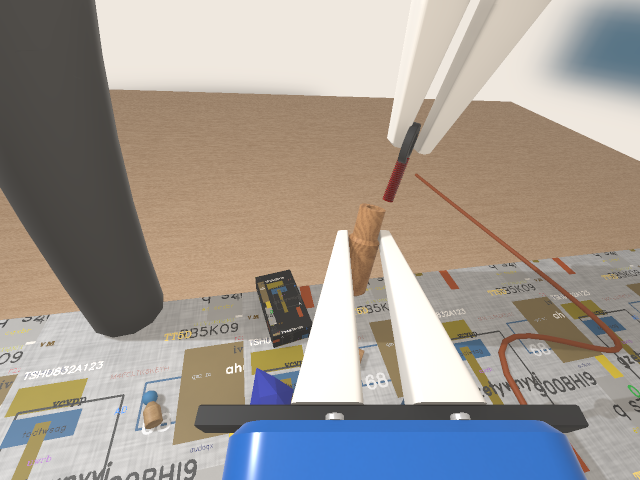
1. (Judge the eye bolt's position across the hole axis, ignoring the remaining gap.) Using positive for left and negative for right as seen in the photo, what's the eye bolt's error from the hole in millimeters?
-5.4 mm

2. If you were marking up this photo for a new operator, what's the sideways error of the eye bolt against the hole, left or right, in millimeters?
Right, 5.4 mm

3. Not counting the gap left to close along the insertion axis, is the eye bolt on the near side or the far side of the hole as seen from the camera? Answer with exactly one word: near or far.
near

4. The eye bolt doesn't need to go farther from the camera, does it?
Yes, it does.

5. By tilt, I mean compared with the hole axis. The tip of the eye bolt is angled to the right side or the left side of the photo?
It is angled to the left side.

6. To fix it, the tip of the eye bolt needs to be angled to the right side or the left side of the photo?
It needs to be angled to the right side.
